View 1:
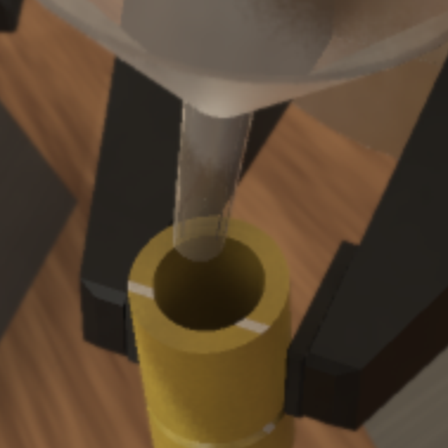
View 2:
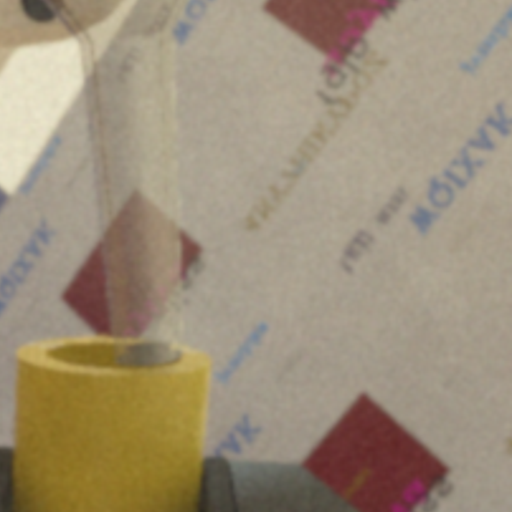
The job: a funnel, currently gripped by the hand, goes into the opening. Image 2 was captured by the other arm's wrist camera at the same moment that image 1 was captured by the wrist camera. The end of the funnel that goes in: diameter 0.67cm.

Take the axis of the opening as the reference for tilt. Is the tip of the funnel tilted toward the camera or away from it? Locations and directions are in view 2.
away
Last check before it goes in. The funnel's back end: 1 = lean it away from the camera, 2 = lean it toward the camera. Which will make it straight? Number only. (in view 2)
1
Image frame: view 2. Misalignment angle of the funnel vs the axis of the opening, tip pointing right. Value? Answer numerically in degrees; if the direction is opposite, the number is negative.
8.2
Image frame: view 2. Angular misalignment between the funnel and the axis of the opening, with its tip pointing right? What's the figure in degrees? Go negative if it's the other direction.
8.2
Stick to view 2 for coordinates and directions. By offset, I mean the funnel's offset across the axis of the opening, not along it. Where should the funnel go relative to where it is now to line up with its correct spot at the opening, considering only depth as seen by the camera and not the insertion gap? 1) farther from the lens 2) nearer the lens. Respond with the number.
1
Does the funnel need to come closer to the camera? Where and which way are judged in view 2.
No.
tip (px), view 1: (198, 238)
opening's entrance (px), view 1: (209, 282)
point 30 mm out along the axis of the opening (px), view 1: (188, 86)
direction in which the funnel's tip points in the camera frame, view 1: [-0.15, 0.73, 0.67]
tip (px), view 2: (149, 356)
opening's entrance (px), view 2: (113, 355)
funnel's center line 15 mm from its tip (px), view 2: (134, 162)
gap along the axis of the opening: 1 mm
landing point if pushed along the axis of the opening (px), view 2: (148, 366)
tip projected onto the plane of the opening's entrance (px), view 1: (199, 242)
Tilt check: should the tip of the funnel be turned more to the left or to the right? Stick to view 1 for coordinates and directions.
right
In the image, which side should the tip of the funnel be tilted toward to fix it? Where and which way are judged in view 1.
Right
